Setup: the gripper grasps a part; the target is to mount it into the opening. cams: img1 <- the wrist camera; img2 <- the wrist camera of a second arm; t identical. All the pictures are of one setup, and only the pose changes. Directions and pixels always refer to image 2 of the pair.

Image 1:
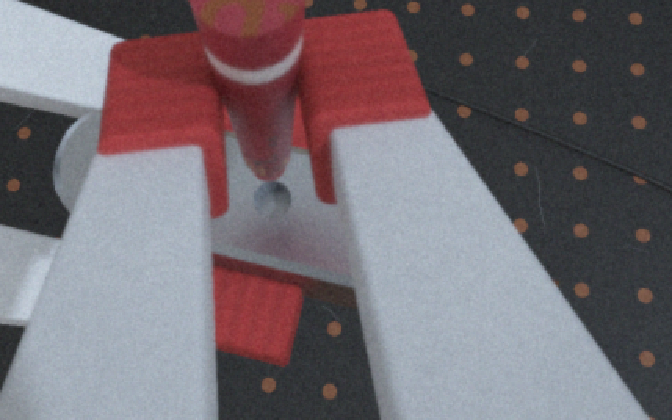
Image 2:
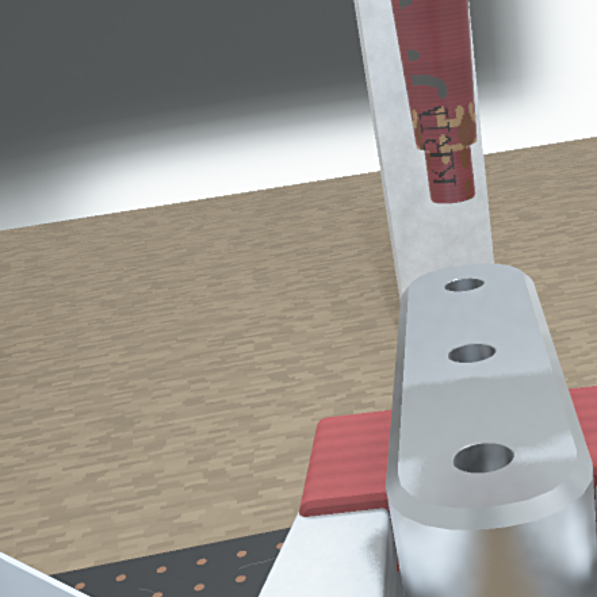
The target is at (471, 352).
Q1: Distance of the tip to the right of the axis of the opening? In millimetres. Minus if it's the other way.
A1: 0.0

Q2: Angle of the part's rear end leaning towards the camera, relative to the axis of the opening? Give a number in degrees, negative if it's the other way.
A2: 0

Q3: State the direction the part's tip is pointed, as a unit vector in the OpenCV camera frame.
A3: [0.11, 0.89, 0.43]

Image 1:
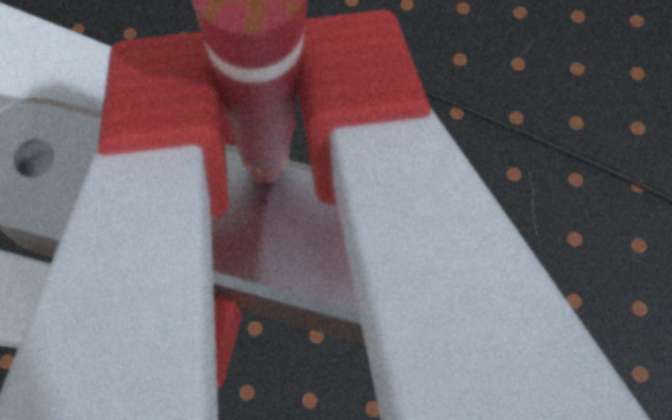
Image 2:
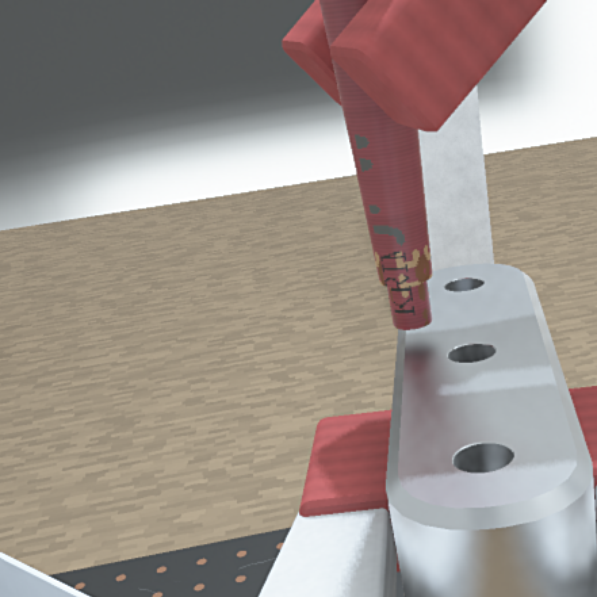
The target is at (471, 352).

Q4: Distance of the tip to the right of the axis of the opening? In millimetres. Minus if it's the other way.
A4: -5.4

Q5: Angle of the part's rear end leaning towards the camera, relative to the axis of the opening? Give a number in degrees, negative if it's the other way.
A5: 0

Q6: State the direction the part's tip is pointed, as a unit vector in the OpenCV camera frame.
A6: [0.12, 0.90, 0.43]

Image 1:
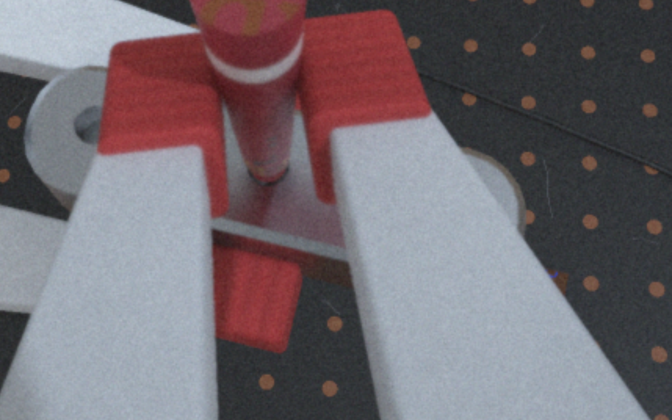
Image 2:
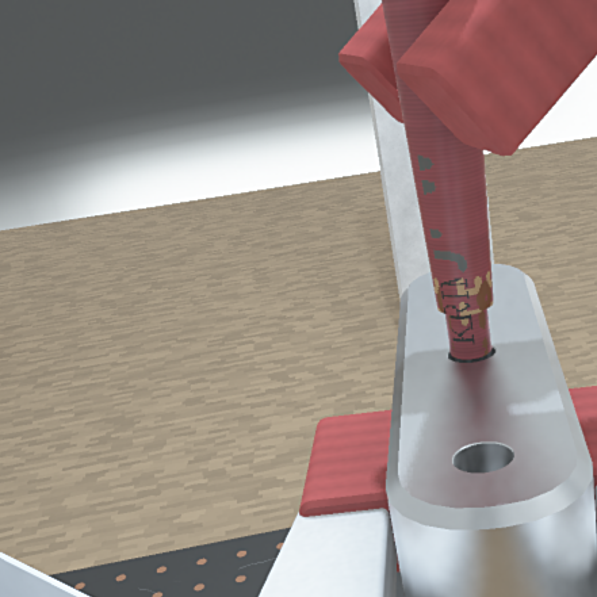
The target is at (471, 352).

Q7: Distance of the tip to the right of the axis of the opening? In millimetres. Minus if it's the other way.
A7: 0.0

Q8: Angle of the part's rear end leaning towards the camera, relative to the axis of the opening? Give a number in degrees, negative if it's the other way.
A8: 0

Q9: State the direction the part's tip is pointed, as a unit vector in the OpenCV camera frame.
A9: [0.12, 0.89, 0.43]
